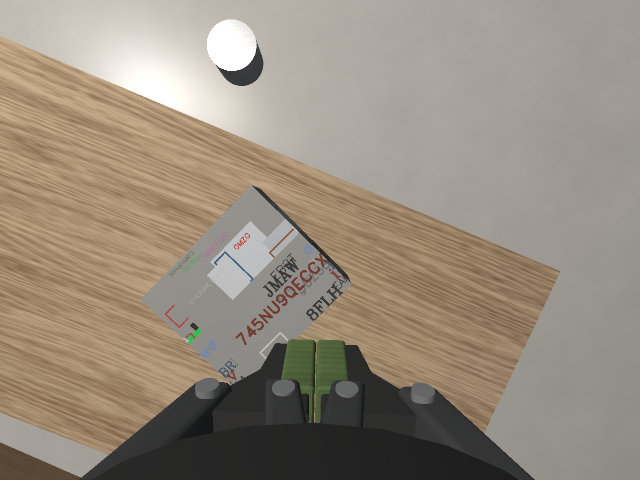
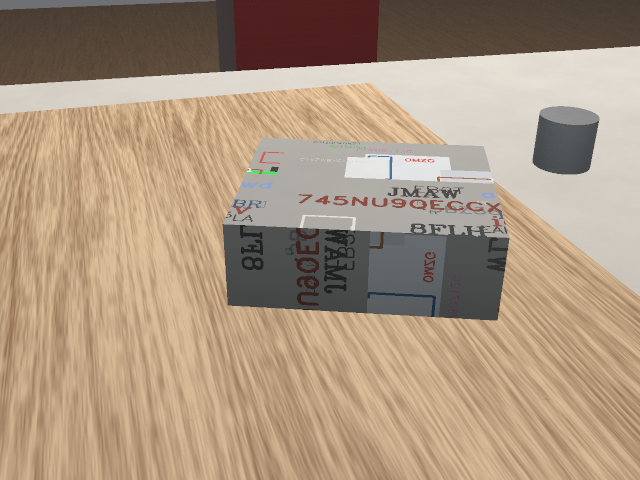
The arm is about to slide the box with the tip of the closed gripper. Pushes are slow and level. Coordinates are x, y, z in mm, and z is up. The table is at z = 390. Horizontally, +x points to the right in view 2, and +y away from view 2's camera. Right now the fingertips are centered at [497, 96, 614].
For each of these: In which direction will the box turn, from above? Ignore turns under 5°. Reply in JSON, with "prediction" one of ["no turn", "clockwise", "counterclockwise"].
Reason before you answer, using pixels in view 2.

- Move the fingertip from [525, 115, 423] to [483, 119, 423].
Center of mass: [366, 219]
Path: [535, 205] to [446, 201]
Looking along the push, its line passes 2 mm left of the center of mass.
That leaves almost no lever to turn it.
Answer: {"prediction": "no turn"}
